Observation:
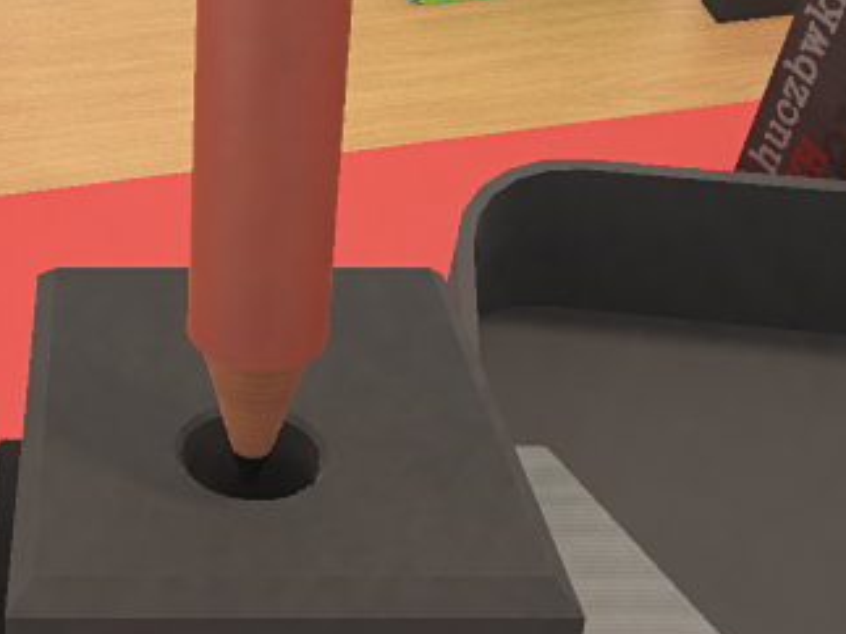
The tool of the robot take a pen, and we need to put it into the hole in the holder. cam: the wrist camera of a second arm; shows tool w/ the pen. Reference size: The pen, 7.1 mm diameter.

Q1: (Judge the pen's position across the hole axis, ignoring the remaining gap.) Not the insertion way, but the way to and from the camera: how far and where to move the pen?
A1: 3 mm farther from the camera
